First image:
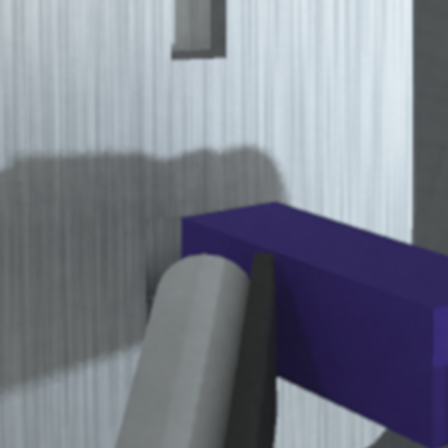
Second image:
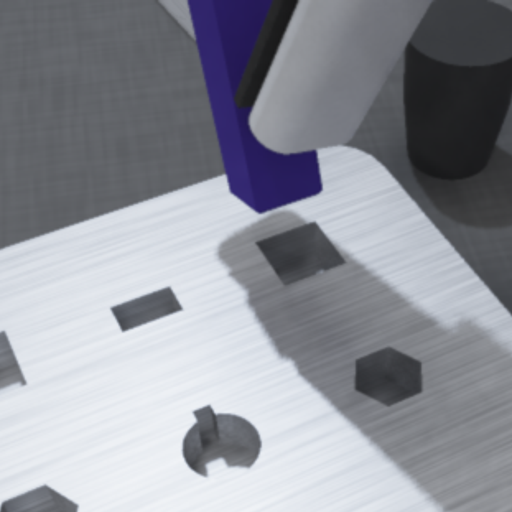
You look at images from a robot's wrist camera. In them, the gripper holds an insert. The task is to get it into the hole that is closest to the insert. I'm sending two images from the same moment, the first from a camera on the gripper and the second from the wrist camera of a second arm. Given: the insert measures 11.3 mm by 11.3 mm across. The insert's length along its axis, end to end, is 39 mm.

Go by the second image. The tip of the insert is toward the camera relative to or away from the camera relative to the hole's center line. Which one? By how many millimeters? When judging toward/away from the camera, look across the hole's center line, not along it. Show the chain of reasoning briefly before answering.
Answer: The second image: tip at (276, 195), hole at (300, 252)
The first image: tip at (225, 263), hole at (199, 267)
Let g be the gap along the axis, d the offset away from the second image's camera, and s the offset to the right in the second image
s ≈ -3.6 mm
In the second image it looks 8.8 mm out along the axis: 0.72 g + 0.69 d + 0.01 s = 8.8
In the first image it looks 1.3 mm out along the axis: 0.32 g + 0.83 d + 0.45 s = 1.3
Solving: g = 14.1 mm, d = -1.9 mm
Final answer: 1.9 mm toward
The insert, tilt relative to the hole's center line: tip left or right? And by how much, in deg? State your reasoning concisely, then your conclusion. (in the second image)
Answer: Tip at (276, 195)
20 mm back along its center line: (251, 63)
If it were straight, that would be at (270, 82)
The difference has a component of 19.8 px left
At about 7.06 px/mm, that's 19.8 / 7.06 = 2.8 mm
Its tail end leans asin(2.8 / 20) = 8° that way, so its tip points right
Final answer: 8 deg right
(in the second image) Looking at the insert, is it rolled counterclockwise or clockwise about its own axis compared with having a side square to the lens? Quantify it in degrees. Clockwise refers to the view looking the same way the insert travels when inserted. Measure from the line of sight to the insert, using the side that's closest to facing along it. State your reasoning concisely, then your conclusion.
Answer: Across its tip, its midline runs from (247, 205) to (304, 186)
Square to the camera, that would run from (245, 201) to (307, 189)
So it's rolled about 20° counterclockwise
Final answer: 20 deg counterclockwise
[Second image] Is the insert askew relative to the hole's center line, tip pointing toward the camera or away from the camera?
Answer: toward
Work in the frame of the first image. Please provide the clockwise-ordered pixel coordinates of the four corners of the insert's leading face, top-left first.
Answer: (183, 221), (266, 207), (265, 303), (183, 321)
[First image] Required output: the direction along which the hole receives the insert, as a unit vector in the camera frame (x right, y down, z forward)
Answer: [-0.31, -0.04, 0.95]
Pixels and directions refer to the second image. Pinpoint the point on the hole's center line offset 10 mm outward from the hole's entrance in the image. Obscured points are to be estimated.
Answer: (299, 207)
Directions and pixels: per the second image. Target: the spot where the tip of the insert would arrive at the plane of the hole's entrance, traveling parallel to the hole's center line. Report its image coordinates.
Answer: (279, 261)
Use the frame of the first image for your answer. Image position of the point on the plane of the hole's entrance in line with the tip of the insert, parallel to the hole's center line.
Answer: (197, 230)
